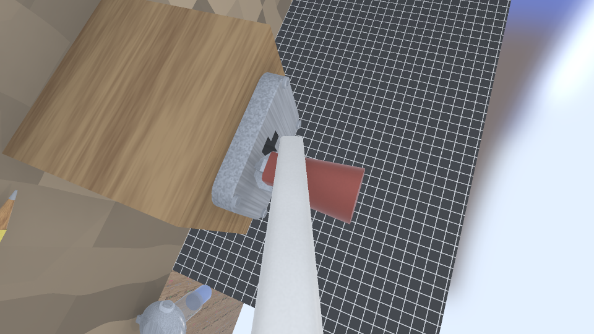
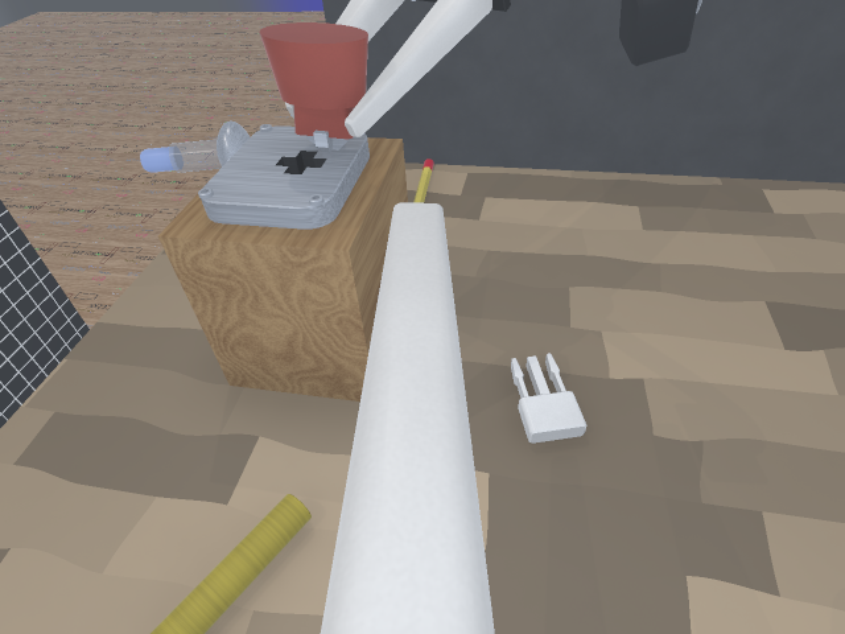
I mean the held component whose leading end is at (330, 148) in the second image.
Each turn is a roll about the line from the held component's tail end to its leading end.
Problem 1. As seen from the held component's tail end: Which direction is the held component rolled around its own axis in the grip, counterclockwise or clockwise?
Counterclockwise
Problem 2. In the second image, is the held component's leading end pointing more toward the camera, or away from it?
Away
